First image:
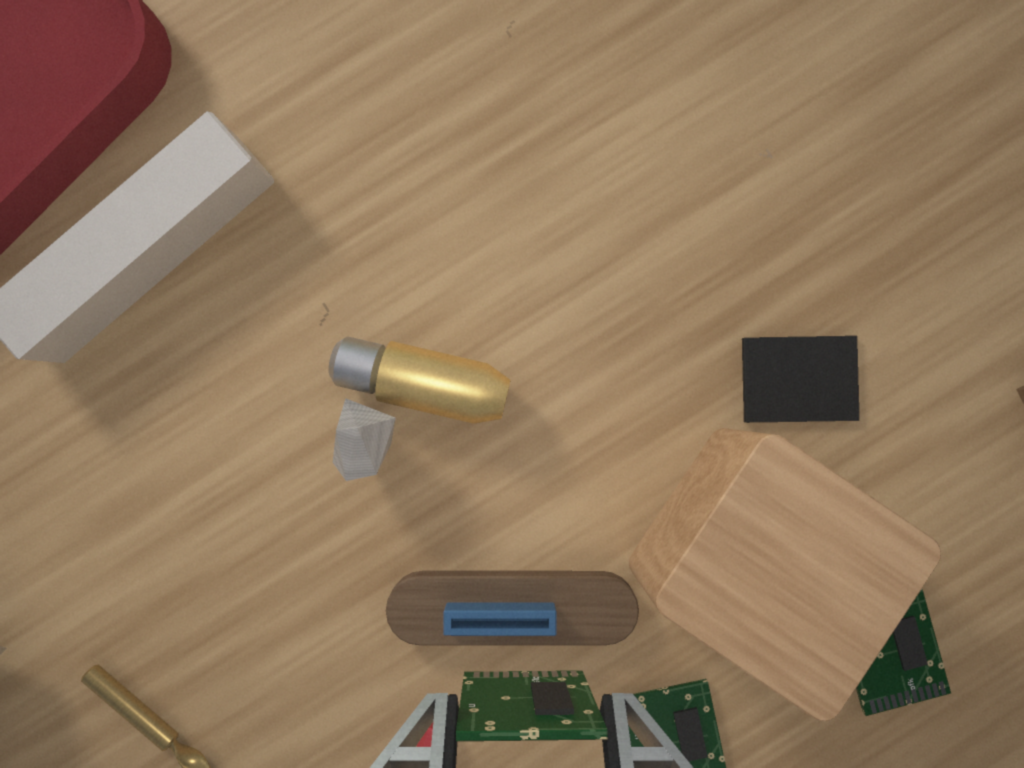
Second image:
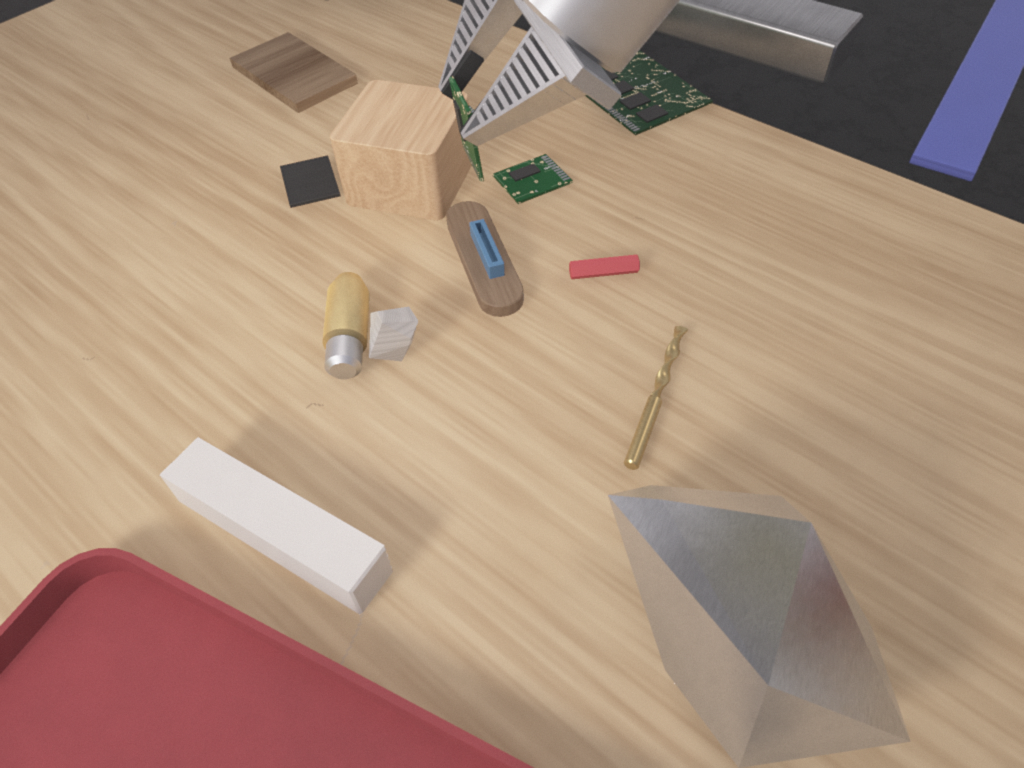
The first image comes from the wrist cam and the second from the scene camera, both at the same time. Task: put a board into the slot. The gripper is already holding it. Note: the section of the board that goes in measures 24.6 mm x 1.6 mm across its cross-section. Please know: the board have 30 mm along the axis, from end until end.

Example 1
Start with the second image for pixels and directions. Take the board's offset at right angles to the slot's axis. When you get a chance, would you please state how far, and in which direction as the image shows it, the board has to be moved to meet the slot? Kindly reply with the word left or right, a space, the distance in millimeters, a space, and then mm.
right 2.6 mm
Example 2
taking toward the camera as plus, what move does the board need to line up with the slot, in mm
+5.1 mm
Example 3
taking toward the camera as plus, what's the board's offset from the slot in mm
-5.1 mm
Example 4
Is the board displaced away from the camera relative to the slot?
Yes
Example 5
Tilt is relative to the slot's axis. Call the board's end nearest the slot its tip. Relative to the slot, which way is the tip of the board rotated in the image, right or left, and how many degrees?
Right, 5 degrees
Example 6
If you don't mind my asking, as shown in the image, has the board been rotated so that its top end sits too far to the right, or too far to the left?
Its top end sits 5° too far to the left.
